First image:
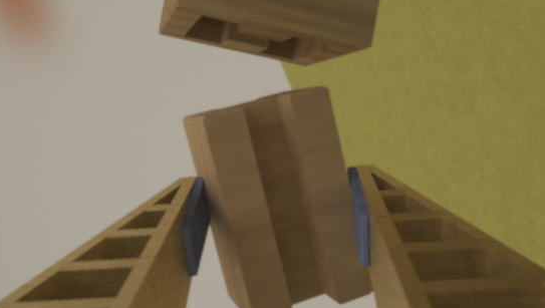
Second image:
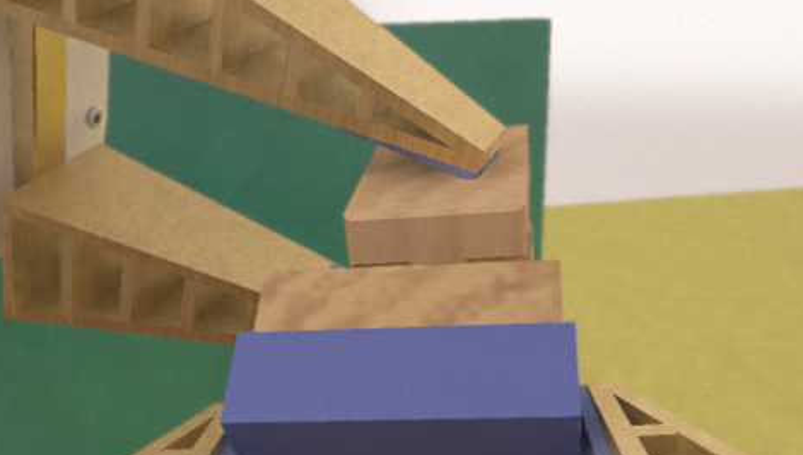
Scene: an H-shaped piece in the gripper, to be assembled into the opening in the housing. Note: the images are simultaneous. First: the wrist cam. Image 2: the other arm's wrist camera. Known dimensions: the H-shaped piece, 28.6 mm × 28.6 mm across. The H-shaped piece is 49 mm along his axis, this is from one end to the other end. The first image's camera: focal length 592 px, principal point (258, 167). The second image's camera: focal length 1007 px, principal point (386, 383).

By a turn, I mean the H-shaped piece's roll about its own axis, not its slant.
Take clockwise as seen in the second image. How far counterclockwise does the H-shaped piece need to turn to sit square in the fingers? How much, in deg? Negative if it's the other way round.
-19.8
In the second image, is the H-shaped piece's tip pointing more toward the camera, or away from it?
toward
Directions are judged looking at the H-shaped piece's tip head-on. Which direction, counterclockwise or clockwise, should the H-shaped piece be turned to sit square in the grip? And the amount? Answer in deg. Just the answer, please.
19.8° clockwise
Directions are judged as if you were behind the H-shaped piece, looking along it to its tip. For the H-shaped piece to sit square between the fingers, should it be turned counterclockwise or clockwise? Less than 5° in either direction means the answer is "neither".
counterclockwise
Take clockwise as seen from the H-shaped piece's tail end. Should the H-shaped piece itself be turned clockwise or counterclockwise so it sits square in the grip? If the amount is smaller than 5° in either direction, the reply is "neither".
counterclockwise
